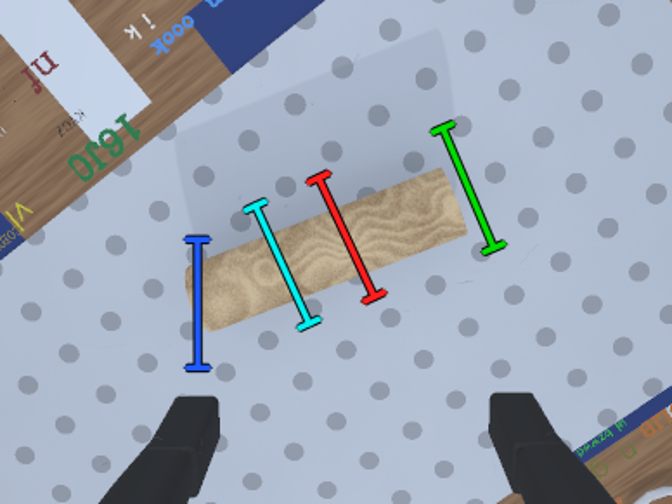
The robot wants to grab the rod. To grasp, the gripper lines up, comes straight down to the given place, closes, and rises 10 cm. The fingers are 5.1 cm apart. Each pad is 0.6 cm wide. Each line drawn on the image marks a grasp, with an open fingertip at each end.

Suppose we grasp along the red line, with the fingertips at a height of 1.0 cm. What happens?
It's held firmly, and lifts cleanly.
